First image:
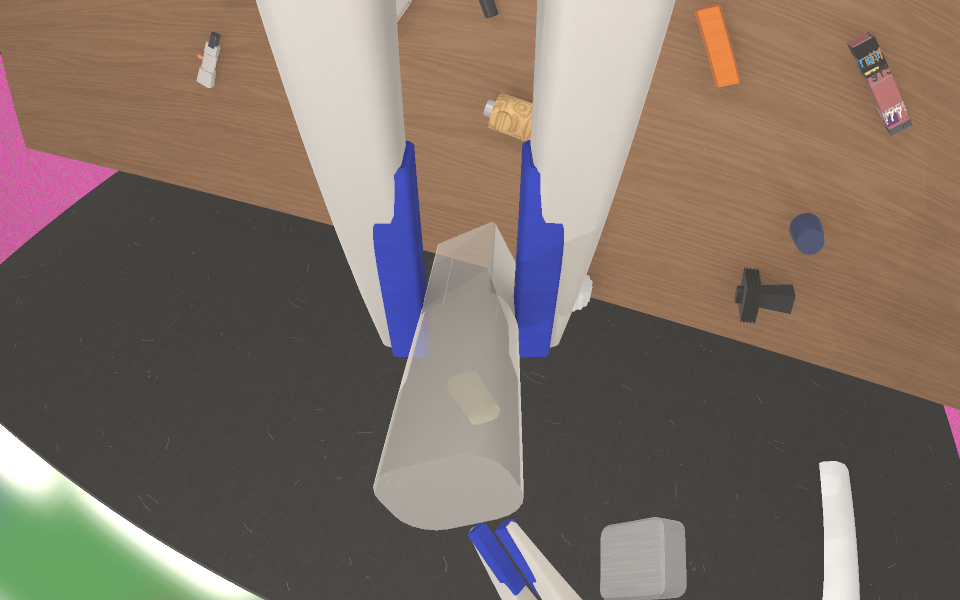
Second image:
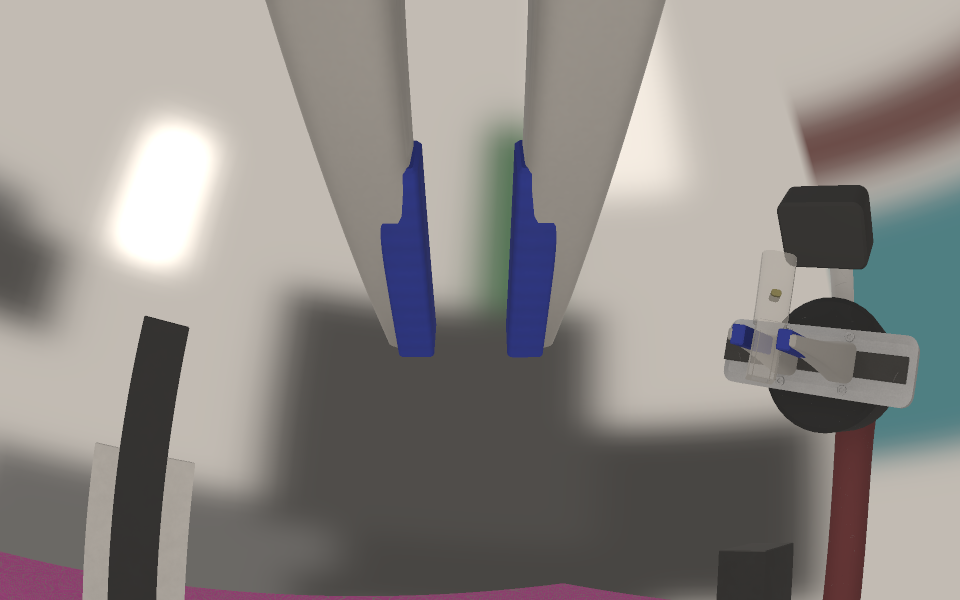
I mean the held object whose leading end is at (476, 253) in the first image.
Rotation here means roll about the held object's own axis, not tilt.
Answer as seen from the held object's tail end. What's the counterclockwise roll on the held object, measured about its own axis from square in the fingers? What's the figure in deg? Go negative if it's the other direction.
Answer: 26
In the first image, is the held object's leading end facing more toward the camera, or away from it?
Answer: away
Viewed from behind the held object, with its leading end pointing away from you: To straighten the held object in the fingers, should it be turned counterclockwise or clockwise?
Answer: clockwise
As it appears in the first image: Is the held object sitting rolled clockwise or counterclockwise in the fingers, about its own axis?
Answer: counterclockwise
